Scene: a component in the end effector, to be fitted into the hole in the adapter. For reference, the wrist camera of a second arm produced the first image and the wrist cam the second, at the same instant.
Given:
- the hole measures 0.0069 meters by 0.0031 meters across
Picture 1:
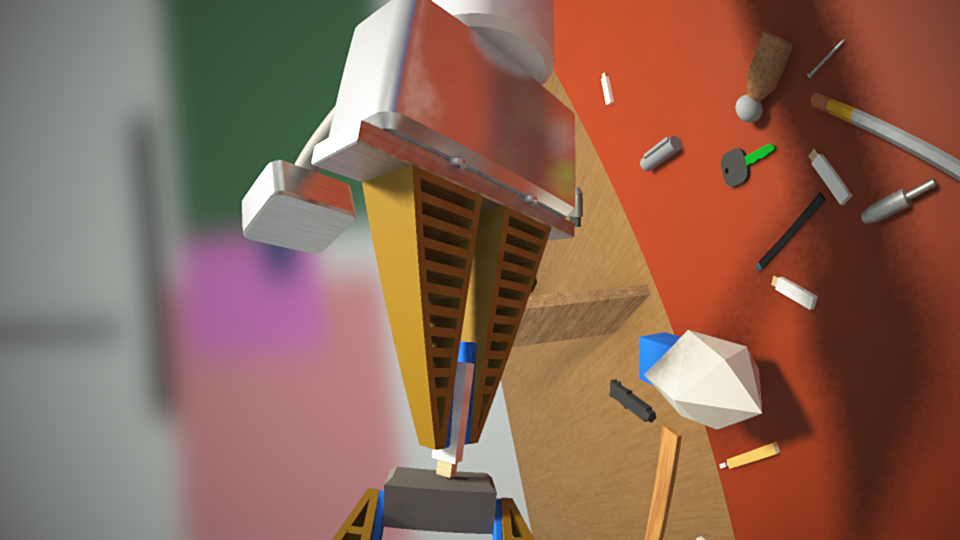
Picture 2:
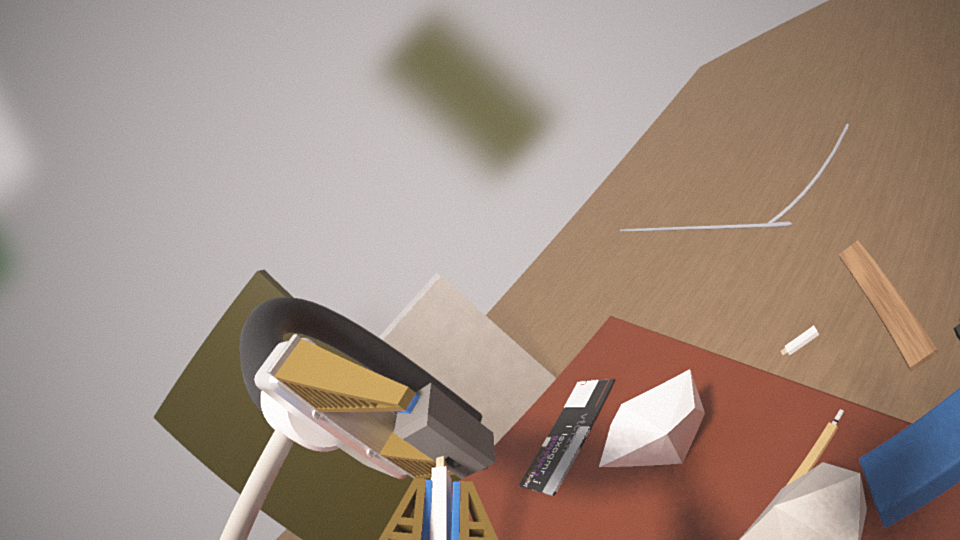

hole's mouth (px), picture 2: (451, 463)
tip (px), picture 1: (445, 475)
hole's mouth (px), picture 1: (457, 478)
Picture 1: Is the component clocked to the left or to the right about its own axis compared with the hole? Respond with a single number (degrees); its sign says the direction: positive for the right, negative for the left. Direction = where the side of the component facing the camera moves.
-30
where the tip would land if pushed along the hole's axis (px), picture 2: (442, 458)
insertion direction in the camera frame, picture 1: [-0.07, 0.98, -0.17]
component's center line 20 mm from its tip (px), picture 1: (452, 411)
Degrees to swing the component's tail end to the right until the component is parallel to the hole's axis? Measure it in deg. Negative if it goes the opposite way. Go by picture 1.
-3
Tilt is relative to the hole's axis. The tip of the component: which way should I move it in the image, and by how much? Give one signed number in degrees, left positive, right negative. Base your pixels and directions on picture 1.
-3°
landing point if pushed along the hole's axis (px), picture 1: (444, 478)
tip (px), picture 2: (441, 461)
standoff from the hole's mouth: 1.0 mm
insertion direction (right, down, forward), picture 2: [-0.02, -0.47, 0.88]
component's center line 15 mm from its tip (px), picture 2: (441, 500)
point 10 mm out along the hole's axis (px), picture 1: (459, 446)
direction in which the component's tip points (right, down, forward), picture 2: [-0.05, -0.50, 0.86]
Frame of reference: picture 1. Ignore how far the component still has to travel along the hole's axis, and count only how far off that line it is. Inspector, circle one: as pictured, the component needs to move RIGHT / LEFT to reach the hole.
Right
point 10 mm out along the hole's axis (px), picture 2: (451, 487)
